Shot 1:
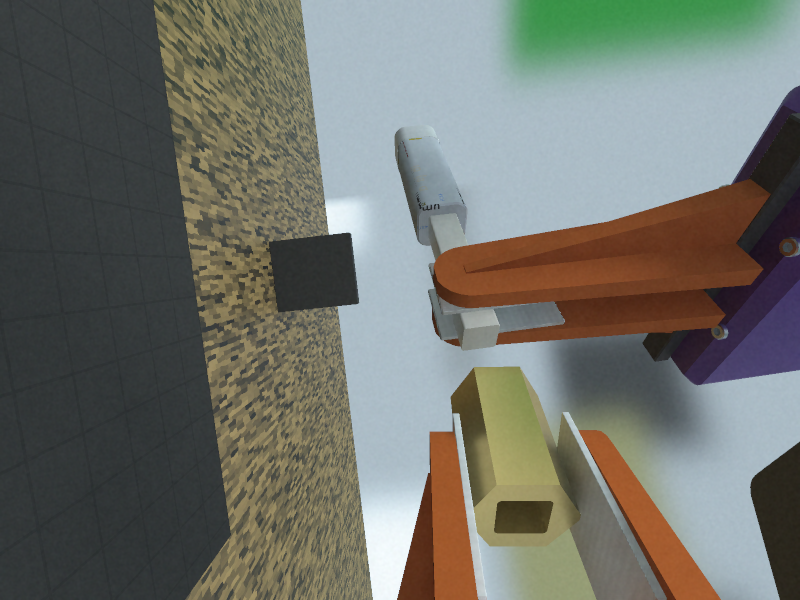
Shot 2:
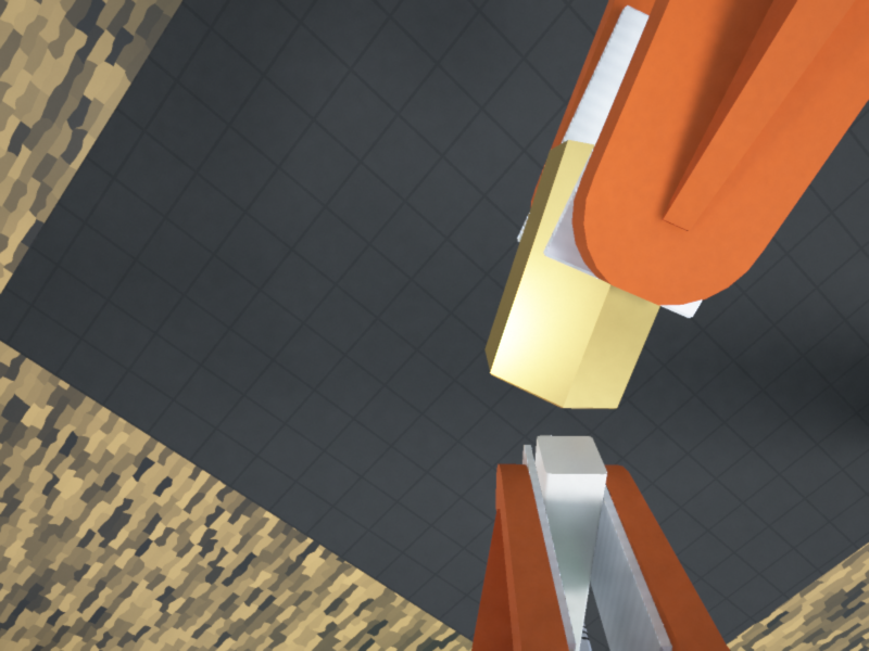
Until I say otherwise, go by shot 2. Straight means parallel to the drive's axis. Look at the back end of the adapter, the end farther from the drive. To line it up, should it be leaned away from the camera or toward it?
Toward it
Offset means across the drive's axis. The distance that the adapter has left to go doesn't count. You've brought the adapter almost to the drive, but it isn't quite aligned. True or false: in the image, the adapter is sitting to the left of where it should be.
True
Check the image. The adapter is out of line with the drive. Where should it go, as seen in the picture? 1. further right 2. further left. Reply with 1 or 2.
1
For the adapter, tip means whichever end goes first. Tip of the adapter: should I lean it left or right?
Right.
